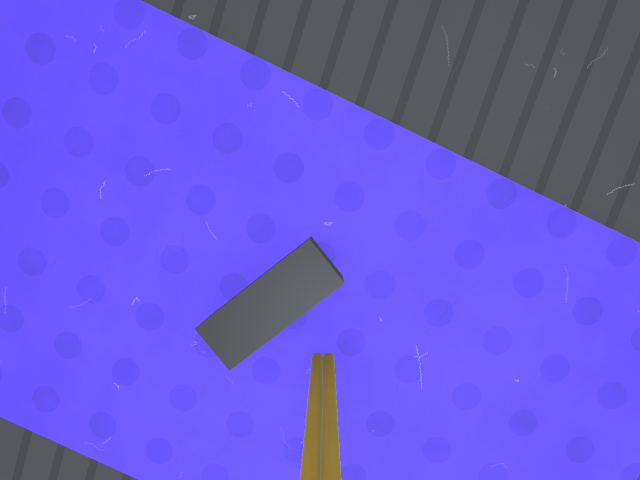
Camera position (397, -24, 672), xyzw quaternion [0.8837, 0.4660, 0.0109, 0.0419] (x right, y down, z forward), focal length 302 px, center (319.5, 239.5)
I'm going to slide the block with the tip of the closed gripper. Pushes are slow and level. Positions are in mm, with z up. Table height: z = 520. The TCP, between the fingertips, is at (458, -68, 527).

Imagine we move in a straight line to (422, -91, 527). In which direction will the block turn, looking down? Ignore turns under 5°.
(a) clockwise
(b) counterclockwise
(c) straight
a

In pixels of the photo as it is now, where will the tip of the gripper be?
(244, 330)

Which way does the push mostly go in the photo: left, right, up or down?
left
